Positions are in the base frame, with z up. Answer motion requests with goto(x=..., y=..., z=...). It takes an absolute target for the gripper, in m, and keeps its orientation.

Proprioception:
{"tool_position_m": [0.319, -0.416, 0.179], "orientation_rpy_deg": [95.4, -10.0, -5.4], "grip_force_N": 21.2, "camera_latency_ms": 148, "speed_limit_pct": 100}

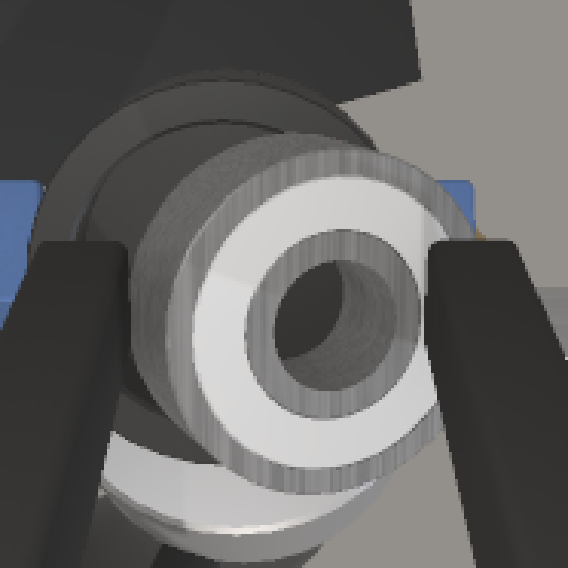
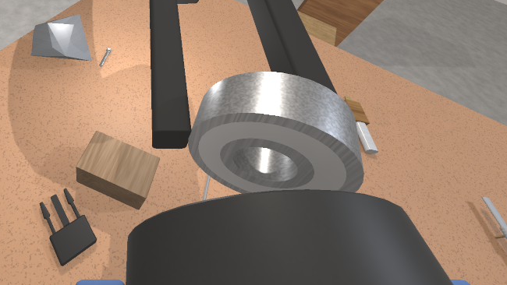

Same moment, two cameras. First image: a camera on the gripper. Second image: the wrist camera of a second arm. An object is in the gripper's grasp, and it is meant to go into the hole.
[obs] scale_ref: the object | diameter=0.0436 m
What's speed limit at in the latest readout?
100%
